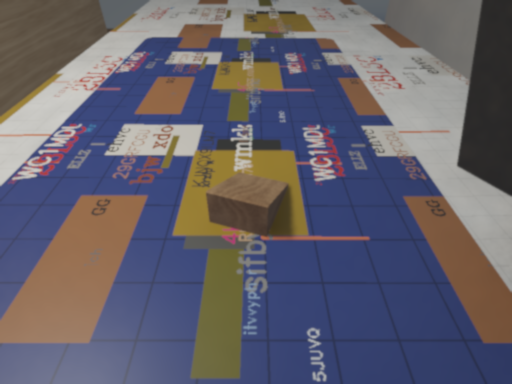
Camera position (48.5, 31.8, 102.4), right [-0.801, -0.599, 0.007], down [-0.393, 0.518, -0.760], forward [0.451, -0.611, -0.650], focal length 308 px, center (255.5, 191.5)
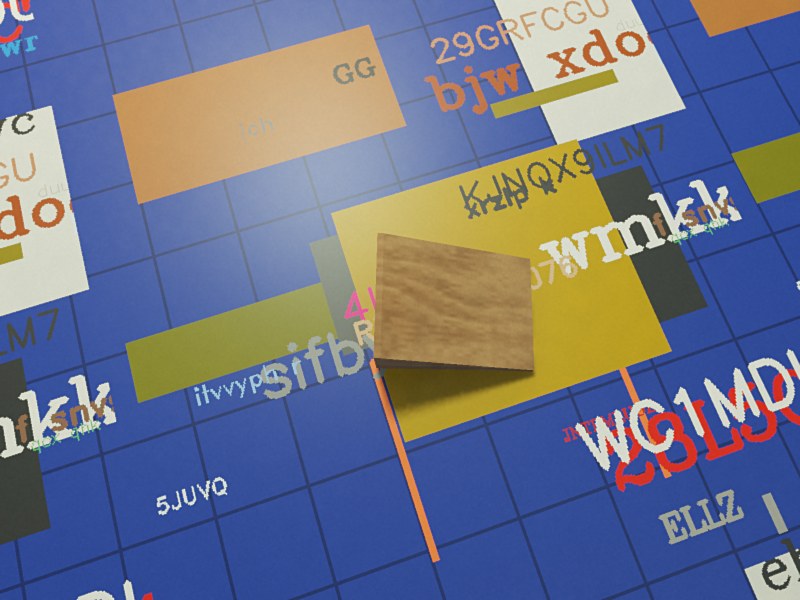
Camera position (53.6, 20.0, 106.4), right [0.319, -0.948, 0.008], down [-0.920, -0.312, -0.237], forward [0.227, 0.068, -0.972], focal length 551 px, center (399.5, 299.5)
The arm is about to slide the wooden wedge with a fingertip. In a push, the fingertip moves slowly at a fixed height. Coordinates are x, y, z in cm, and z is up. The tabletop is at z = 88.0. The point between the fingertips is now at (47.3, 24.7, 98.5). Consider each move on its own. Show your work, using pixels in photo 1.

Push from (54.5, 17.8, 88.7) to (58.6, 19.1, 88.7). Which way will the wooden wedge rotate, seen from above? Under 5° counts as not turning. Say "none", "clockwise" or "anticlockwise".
Center of mass: (248, 199)
Path: (309, 203) to (247, 189)
Looking along the push, its line passes 1.2 cm right of the center of mass.
Pushing on the right turns it counterclockwise.
Answer: anticlockwise

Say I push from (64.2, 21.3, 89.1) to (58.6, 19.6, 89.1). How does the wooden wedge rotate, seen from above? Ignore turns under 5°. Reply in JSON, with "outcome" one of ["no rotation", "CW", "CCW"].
Center of mass: (248, 199)
Path: (166, 170) to (242, 188)
Looking along the push, its line passes 0.7 cm left of the center of mass.
Pushing on the left turns it clockwise.
Answer: {"outcome": "CW"}

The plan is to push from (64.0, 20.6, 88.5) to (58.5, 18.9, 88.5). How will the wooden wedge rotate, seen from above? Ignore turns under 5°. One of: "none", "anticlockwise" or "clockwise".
Center of mass: (248, 199)
Path: (176, 173) to (249, 190)
Looking along the push, its line passes 1.3 cm left of the center of mass.
Pushing on the left turns it clockwise.
Answer: clockwise

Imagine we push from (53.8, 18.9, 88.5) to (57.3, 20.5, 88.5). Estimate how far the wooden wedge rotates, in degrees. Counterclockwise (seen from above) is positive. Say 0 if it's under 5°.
Center of mass: (248, 199)
Path: (310, 221) to (249, 211)
Looking along the push, its line passes 0.6 cm left of the center of mass.
Pushing on the left turns it clockwise.
Answer: -30

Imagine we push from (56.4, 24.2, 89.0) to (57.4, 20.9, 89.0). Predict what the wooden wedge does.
Center of mass: (248, 199)
Path: (220, 249) to (244, 208)
Looking along the push, its line passes 0.1 cm right of the center of mass.
That leaves almost no lever to turn it.
Answer: It slides along with almost no turn.

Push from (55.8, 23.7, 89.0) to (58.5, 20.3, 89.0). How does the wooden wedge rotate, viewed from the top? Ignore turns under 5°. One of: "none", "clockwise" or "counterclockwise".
Center of mass: (248, 199)
Path: (235, 248) to (236, 195)
Looking along the push, its line passes 0.7 cm left of the center of mass.
Pushing on the left turns it clockwise.
Answer: clockwise

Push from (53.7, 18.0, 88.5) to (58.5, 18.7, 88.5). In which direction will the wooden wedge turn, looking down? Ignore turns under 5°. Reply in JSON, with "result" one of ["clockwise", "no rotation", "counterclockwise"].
Center of mass: (248, 199)
Path: (317, 213) to (251, 190)
Looking along the push, its line passes 1.4 cm right of the center of mass.
Pushing on the right turns it counterclockwise.
Answer: {"result": "counterclockwise"}

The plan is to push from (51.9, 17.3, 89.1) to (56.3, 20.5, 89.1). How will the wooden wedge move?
Center of mass: (248, 199)
Path: (350, 212) to (262, 211)
Looking along the push, its line passes 1.3 cm left of the center of mass.
Pushing on the left turns it clockwise.
Answer: It slides, and turns clockwise by about 25° (seen from above).
